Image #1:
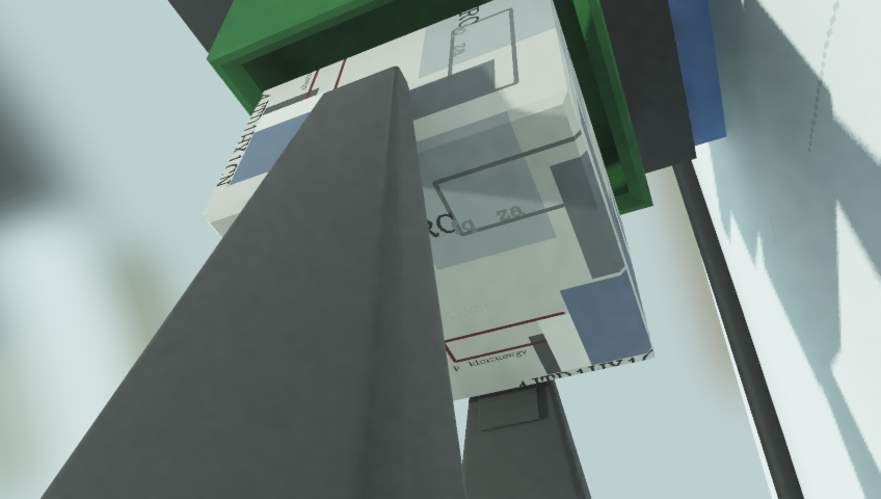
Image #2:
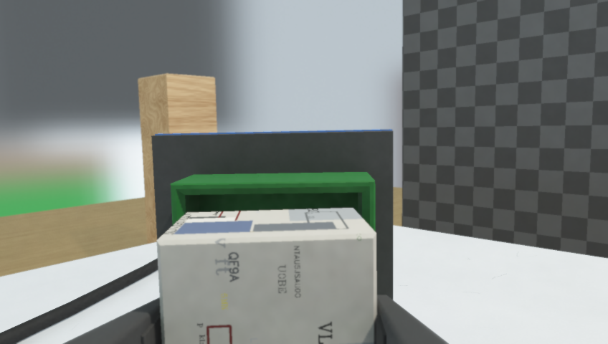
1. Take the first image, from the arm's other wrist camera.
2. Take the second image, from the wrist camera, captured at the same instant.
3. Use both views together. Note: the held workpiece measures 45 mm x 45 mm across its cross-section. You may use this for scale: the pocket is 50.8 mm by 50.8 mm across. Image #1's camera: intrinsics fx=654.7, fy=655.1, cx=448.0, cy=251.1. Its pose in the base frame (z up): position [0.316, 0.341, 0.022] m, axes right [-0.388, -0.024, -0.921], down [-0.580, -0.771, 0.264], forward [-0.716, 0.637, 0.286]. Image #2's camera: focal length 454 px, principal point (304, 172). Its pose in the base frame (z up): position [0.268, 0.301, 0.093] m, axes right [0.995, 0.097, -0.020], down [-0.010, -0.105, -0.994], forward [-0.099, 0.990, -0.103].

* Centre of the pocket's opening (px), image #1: (452, 141)
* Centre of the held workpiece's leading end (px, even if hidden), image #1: (455, 157)
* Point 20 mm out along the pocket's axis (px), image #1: (453, 224)
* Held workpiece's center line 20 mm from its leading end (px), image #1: (450, 237)
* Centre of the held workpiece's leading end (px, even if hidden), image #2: (272, 289)
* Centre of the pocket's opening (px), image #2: (274, 282)
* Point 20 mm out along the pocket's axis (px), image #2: (266, 310)
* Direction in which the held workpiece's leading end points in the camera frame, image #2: [-0.06, -0.10, 0.99]
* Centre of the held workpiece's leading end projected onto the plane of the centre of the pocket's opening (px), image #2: (274, 283)
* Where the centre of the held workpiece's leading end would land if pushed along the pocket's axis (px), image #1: (454, 140)
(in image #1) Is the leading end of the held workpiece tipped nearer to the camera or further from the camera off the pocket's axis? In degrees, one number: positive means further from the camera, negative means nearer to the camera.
+5
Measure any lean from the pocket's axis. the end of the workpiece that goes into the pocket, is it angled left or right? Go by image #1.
right
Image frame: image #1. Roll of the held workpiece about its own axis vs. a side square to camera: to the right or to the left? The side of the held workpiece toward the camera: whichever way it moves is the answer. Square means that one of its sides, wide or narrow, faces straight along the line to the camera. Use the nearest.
Left
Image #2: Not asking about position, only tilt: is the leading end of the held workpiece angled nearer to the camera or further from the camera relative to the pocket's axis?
Further
